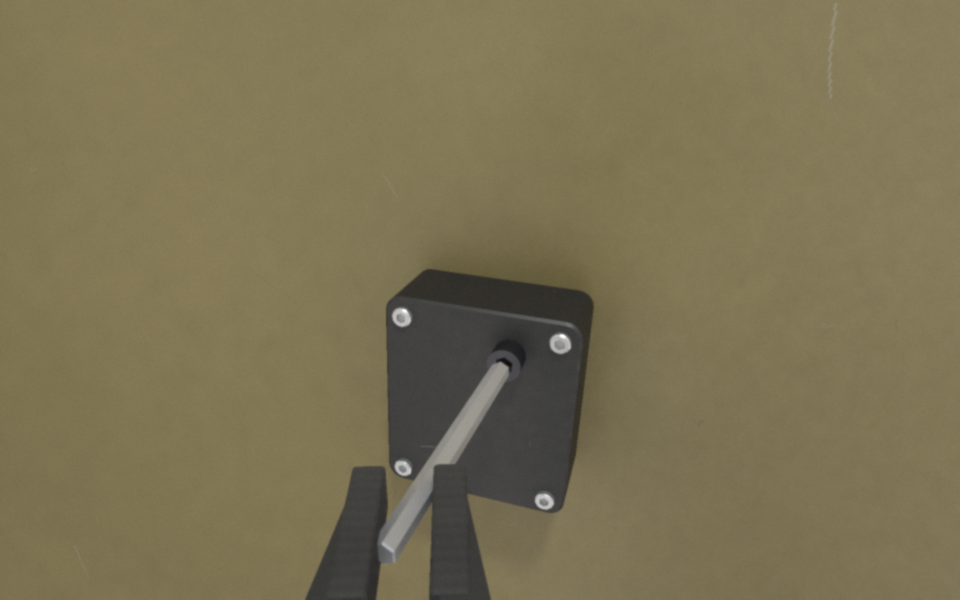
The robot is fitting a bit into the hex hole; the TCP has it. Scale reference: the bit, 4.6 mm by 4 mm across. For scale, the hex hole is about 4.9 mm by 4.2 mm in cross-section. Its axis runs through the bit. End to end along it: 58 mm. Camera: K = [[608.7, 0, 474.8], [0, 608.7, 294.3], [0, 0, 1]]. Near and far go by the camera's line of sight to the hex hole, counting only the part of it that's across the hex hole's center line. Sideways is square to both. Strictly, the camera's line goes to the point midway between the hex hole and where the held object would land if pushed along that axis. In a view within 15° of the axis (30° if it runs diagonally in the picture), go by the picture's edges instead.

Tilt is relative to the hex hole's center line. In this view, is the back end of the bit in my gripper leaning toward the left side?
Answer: Yes
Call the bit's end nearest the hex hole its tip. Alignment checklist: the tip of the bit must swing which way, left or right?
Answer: left
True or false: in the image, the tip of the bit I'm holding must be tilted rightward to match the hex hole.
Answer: False
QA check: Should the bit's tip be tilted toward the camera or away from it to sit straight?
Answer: The tip should be tilted 3° away from the camera.
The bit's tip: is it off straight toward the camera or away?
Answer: Toward, by 3°.
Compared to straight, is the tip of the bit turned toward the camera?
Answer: Yes
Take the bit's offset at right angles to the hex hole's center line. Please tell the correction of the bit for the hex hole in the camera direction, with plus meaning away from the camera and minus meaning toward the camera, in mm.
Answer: +6.4 mm
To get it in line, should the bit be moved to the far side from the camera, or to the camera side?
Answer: To the far side from the camera, 6.4 mm.
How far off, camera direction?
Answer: 6.4 mm too close to the camera.
